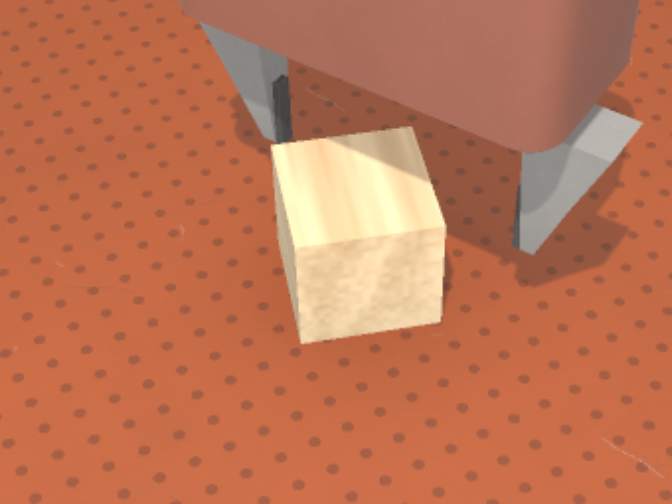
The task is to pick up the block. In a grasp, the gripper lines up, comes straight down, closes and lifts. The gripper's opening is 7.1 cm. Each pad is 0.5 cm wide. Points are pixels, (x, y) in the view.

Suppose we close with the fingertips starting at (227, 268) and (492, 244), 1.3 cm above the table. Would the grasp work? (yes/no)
yes
